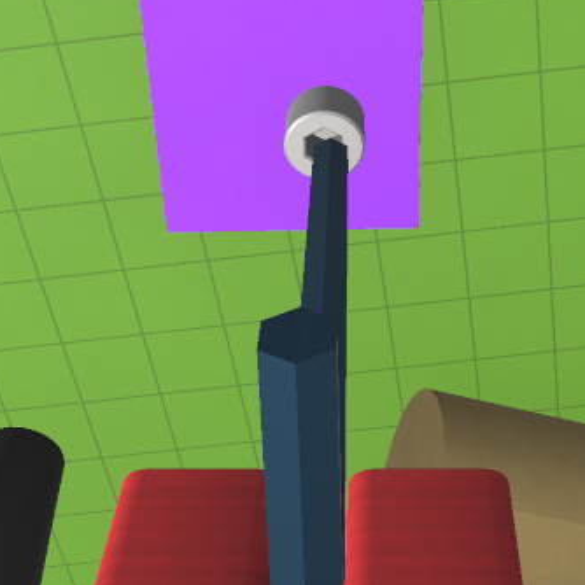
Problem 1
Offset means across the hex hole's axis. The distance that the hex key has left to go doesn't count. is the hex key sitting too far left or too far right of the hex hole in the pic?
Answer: too far right
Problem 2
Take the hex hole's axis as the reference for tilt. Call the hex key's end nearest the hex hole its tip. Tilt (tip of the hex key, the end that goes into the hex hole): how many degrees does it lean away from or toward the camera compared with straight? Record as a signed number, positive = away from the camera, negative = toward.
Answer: 6°
